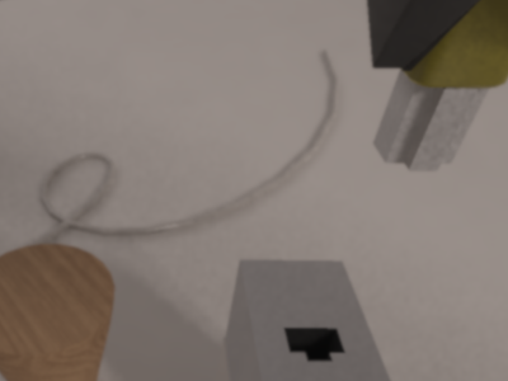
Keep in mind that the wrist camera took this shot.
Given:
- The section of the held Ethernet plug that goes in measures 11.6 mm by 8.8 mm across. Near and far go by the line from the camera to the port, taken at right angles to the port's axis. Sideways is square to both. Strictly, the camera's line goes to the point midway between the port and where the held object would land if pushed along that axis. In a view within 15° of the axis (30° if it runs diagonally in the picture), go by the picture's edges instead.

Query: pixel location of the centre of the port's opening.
[313, 340]
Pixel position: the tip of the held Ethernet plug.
[410, 154]
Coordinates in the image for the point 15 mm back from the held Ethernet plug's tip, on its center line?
[446, 72]
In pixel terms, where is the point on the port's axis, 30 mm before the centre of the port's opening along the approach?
[353, 236]
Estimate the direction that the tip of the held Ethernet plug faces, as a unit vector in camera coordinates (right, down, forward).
[0.00, 0.72, 0.70]
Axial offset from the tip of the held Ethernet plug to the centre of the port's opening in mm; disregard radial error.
40 mm
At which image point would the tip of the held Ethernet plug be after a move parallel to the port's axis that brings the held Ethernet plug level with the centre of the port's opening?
[347, 303]
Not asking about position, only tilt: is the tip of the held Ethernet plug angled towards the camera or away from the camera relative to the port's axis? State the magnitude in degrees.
1° away
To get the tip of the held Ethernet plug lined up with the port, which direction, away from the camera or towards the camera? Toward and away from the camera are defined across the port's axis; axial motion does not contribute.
Towards
